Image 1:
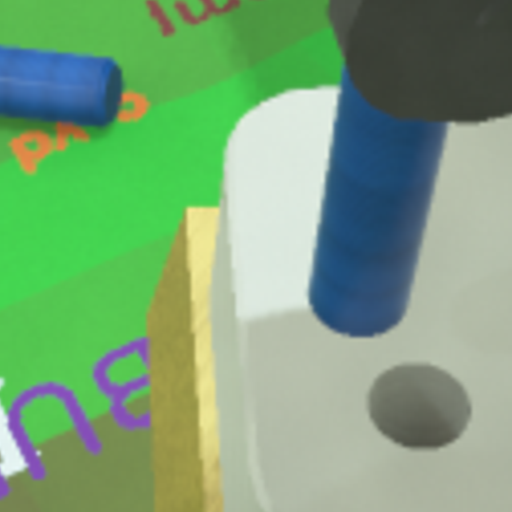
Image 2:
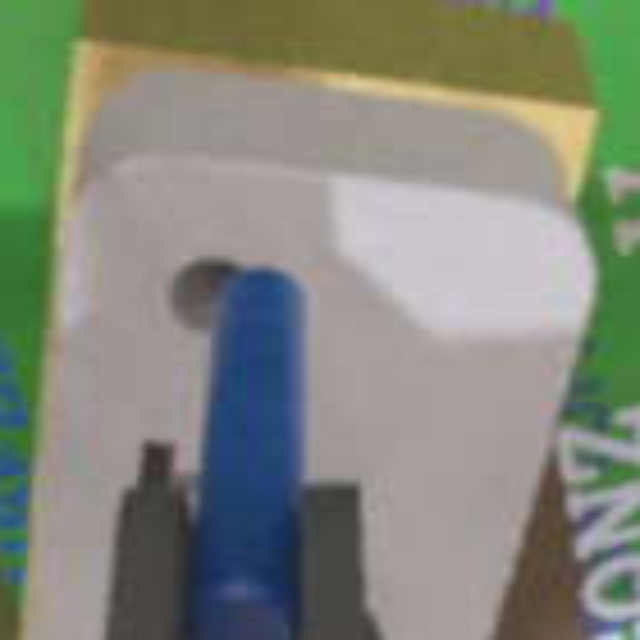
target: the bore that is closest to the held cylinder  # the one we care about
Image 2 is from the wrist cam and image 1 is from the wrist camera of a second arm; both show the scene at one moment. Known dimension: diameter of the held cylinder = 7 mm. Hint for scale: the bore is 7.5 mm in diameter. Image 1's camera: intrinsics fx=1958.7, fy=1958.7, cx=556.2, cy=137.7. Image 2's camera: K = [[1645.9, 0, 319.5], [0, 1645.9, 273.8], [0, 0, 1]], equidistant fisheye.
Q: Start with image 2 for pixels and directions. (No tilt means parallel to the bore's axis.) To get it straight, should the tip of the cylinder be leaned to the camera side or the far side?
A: Lean it 1.6° to the camera side.

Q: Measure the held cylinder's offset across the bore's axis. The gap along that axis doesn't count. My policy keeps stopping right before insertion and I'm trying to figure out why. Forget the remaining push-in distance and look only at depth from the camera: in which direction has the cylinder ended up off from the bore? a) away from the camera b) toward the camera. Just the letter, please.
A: b

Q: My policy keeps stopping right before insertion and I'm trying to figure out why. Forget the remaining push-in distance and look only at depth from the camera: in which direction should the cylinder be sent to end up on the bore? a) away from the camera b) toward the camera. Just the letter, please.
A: a

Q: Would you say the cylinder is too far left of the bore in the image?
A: No

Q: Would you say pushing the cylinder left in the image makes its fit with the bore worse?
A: No

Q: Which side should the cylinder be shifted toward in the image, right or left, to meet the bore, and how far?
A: Left, 4 mm

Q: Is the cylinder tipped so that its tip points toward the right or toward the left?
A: Its tip points toward the right.
